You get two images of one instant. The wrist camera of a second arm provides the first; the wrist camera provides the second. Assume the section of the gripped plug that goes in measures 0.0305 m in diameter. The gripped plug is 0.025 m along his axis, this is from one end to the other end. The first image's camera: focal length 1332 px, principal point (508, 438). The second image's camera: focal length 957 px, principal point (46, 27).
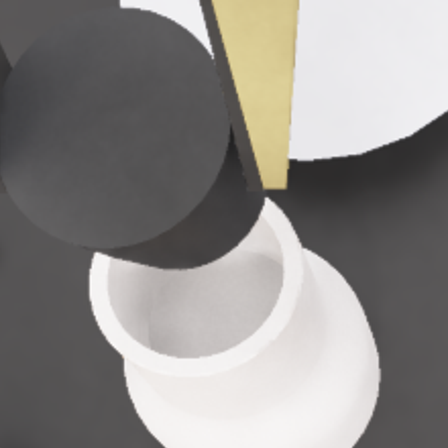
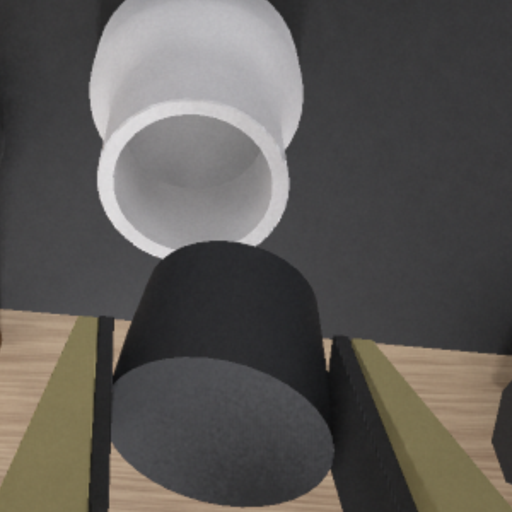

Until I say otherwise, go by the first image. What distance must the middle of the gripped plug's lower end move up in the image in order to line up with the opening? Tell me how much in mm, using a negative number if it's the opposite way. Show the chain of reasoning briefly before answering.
Leading end at (179, 179), opening at (195, 274)
Gap along the axis ≈ 35.7 mm
Pushed straight in, it lands at (234, 273)
Its miss has a component of 0.2 px up in the image
Scale that way ≈ 5.32 px/mm
Offset = 0.2 / 5.32 = 0.0 mm
=> 0.0

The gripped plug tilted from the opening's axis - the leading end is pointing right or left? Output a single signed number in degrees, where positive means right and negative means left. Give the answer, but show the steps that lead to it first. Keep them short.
Leading end at (179, 179)
20 mm back along its center line: (125, 138)
If it were straight, that would be at (139, 111)
The difference has a component of 12.9 px left
At about 7.38 px/mm, that's 12.9 / 7.38 = 1.7 mm
Its tail end leans asin(1.7 / 20) = 5° that way, so its leading end points right
=> 5

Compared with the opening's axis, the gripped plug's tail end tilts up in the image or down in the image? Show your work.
Leading end at (179, 179)
20 mm back along its center line: (125, 138)
If it were straight, that would be at (139, 111)
The difference has a component of 24.9 px down in the image
At about 6.71 px/mm, that's 24.9 / 6.71 = 3.7 mm
Its tail end leans asin(3.7 / 20) = 11° that way, so its leading end points up in the image
=> Down
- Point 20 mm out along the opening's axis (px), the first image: (163, 225)
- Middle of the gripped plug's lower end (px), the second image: (230, 303)
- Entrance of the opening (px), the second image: (191, 185)
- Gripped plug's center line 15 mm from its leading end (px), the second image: (221, 378)
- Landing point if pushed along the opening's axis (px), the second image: (226, 189)
